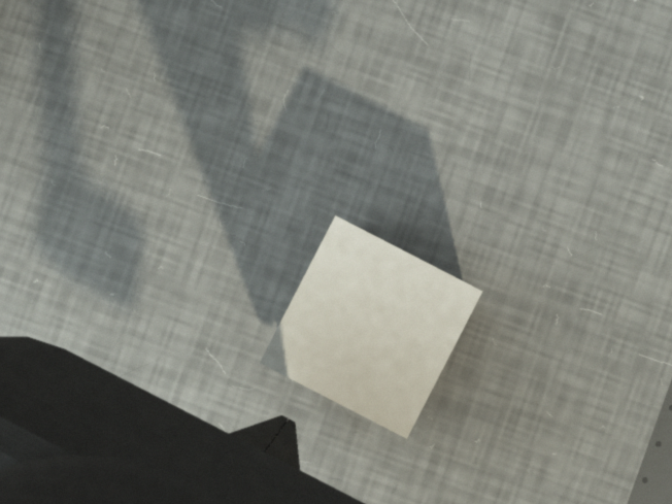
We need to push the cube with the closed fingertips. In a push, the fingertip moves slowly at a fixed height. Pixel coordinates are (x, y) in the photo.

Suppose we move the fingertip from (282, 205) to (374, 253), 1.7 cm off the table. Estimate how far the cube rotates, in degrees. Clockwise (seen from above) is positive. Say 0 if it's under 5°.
24
